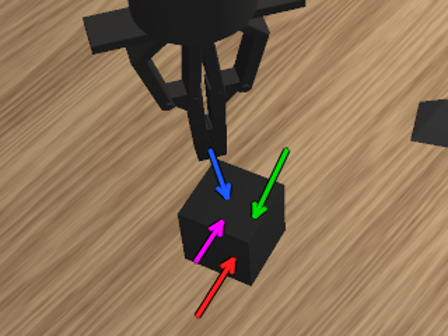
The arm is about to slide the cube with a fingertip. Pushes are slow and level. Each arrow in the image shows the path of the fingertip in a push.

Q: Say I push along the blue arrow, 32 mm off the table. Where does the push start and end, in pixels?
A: From (210, 150) to (227, 197)

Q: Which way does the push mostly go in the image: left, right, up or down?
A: down

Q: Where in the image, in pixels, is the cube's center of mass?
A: (233, 222)

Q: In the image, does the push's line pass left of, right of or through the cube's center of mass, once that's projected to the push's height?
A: Through it

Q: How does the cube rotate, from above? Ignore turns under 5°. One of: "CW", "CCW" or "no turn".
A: no turn
